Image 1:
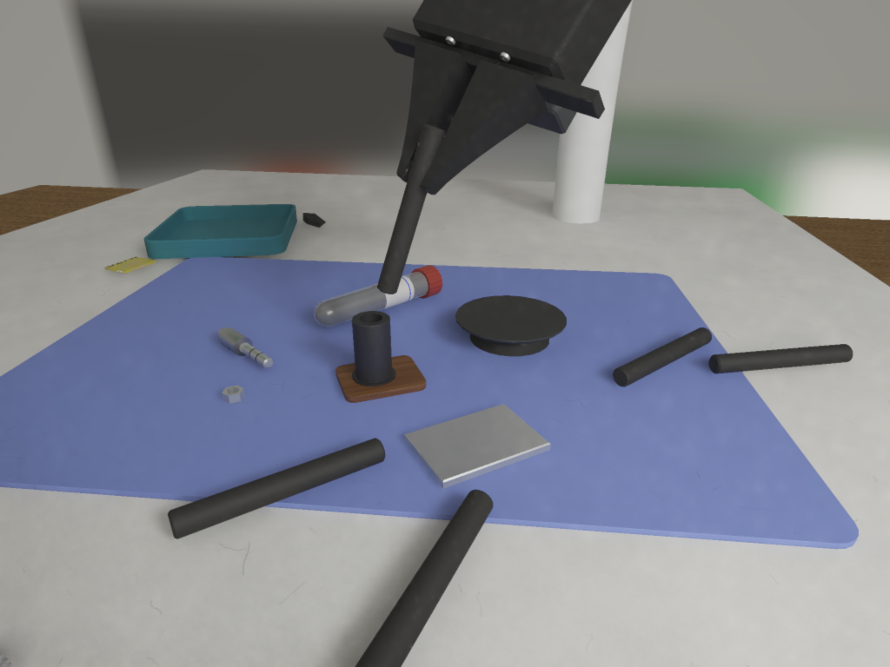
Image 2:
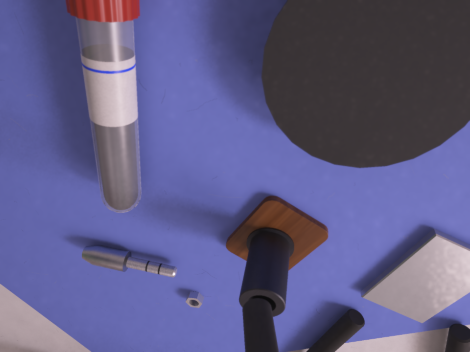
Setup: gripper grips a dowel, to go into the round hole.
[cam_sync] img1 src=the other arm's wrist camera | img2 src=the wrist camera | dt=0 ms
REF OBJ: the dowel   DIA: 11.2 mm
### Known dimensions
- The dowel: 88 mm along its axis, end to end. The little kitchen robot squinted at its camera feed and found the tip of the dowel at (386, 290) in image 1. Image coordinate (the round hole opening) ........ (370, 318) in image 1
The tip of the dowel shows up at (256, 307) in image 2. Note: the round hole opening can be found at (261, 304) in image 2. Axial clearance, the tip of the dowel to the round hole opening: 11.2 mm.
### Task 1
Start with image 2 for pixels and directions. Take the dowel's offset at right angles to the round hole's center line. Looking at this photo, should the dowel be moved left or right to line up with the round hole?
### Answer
It should be moved right.
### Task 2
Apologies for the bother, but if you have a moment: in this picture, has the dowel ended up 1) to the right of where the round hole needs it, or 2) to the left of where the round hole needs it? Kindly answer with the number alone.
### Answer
2
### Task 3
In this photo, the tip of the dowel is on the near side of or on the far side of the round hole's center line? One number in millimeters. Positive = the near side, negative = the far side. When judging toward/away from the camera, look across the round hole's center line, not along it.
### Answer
13.7
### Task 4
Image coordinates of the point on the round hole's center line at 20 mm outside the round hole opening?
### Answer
(255, 348)
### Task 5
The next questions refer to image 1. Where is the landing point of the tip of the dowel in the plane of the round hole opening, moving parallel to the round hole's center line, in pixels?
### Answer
(387, 309)
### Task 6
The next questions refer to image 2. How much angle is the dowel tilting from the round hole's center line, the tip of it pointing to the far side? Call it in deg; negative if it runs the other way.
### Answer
13
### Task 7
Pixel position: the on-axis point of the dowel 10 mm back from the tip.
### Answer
(259, 328)
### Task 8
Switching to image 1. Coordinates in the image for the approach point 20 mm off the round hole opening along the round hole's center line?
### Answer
(369, 283)
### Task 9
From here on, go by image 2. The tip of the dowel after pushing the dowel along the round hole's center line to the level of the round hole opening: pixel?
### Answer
(260, 283)
